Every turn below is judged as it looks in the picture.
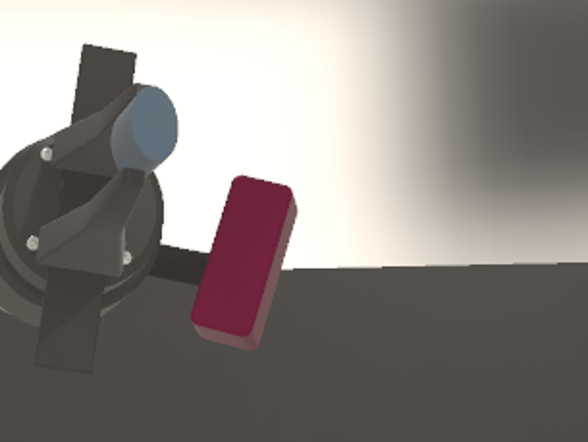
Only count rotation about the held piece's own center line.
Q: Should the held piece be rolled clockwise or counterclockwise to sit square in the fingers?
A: Clockwise
